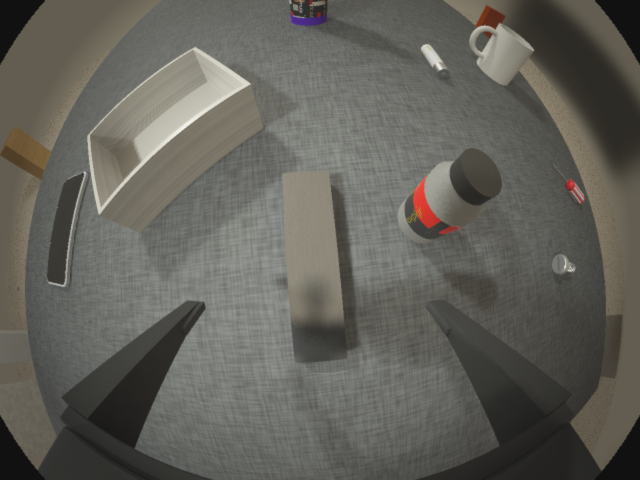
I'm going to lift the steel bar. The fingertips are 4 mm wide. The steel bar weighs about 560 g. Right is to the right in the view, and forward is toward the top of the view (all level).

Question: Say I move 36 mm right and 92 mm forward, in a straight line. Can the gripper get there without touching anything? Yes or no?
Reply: No

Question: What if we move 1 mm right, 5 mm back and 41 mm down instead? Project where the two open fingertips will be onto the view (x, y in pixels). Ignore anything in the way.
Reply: (235, 308) and (398, 308)

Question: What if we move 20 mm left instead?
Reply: (172, 300) and (387, 307)

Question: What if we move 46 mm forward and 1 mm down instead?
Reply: (213, 213) and (418, 213)

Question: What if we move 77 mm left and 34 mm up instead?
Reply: (65, 284) and (237, 315)
